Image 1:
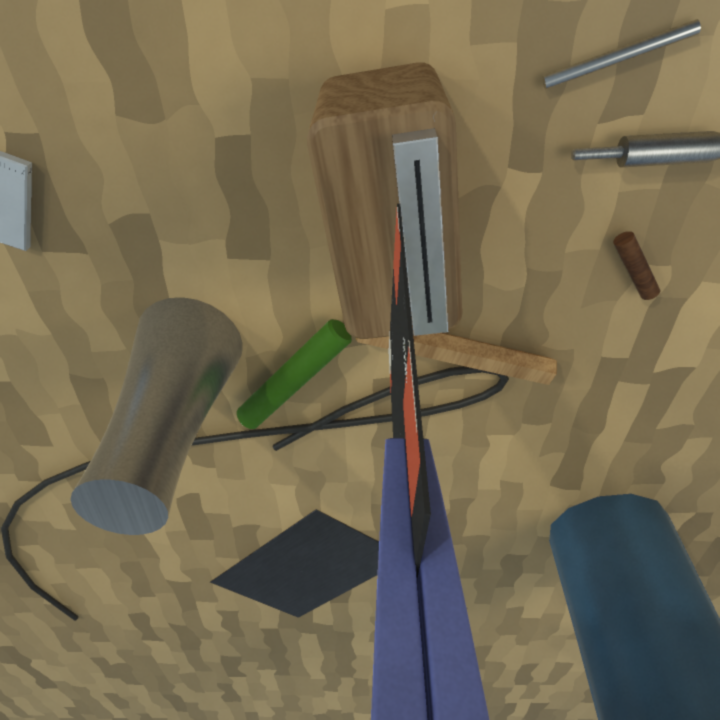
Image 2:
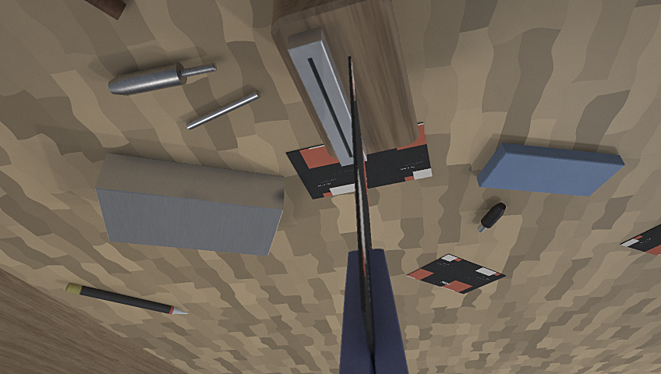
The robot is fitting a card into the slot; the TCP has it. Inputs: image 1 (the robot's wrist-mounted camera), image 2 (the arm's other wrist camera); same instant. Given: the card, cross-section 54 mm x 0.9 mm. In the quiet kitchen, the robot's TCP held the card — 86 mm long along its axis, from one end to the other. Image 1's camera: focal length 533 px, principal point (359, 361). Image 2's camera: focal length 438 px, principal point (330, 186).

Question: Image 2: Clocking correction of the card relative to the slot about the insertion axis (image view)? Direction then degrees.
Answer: CCW 9 deg

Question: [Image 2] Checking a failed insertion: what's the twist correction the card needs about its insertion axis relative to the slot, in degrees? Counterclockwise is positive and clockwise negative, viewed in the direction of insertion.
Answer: 9°

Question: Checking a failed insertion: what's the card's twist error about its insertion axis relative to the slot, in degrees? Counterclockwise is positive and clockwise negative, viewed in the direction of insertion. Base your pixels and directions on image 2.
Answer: -9°

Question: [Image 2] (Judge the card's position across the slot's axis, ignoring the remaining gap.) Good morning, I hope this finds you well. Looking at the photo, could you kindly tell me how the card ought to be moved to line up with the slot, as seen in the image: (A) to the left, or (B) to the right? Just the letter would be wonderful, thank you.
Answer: A

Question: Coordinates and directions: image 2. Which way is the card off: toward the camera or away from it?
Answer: Toward the camera, 6 mm.

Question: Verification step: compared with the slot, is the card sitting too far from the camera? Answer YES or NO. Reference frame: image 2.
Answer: NO

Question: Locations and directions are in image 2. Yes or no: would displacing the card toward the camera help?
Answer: No

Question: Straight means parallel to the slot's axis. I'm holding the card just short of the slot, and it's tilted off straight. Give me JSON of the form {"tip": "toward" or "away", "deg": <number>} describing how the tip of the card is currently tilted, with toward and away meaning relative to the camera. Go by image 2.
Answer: {"tip": "away", "deg": 7}

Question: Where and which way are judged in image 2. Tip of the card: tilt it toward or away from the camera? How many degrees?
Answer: Toward, 7°

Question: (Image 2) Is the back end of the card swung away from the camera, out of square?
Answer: No
